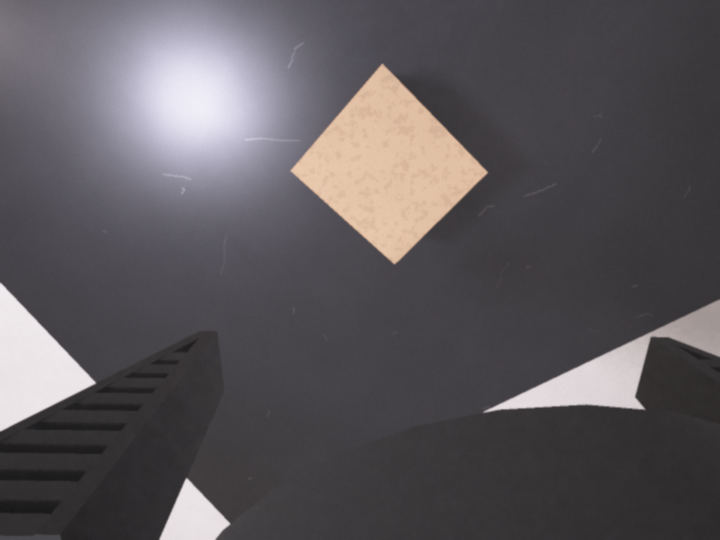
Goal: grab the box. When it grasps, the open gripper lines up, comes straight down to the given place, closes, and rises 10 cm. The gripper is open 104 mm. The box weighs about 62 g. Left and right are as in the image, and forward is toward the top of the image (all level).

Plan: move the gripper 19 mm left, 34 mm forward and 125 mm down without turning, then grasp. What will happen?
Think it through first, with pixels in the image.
Open fingertips: (251, 162) and (465, 164)
Their height above the table: 45 mm
Way in: a finger hits the box at (486, 173).
Answer: A finger hits the box on the way in.
